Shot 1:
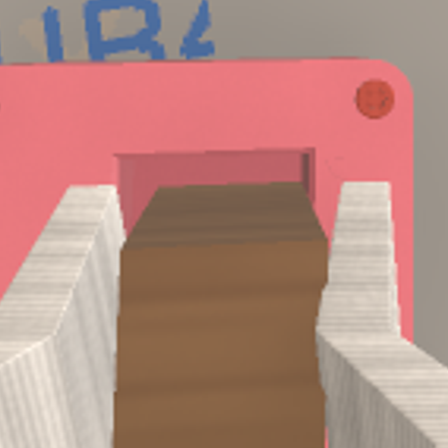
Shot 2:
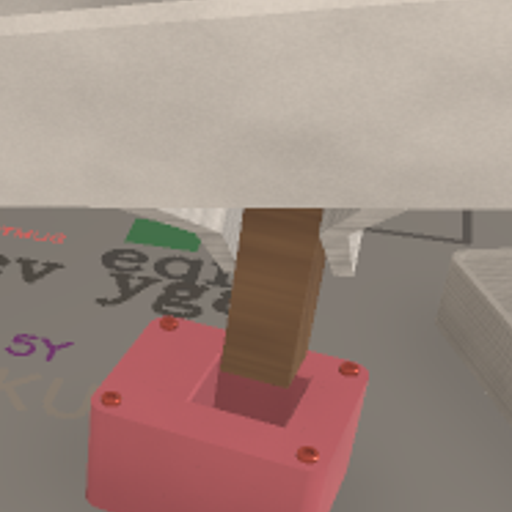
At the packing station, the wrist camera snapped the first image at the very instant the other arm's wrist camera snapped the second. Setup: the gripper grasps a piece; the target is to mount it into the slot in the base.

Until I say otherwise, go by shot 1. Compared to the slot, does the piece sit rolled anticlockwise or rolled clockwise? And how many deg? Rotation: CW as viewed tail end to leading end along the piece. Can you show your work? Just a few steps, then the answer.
Across its leading end, its midline runs from [155, 259] to [299, 252]
Matched to the slot, that would run from [155, 259] to [299, 252]
So it's rolled about 0°
Final answer: 0 deg
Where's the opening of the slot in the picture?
[212, 253]
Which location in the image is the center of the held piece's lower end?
[228, 255]
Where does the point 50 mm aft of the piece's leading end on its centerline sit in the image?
[223, 335]
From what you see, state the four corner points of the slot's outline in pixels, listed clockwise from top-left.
[118, 160], [309, 154], [306, 346], [110, 358]
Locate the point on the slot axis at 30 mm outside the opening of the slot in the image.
[205, 293]
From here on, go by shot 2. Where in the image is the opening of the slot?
[250, 387]
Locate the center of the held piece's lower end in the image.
[263, 362]
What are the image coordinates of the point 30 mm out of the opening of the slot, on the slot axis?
[266, 289]
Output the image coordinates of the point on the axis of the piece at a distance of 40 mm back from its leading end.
[287, 224]
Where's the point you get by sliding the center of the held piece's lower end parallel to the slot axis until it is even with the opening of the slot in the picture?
[259, 388]
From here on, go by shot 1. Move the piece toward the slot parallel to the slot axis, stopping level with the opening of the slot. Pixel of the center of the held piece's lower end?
[229, 246]
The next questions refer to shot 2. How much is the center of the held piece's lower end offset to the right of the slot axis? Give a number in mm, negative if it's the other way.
+2.3
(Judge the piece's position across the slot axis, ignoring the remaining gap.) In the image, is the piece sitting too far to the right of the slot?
Yes
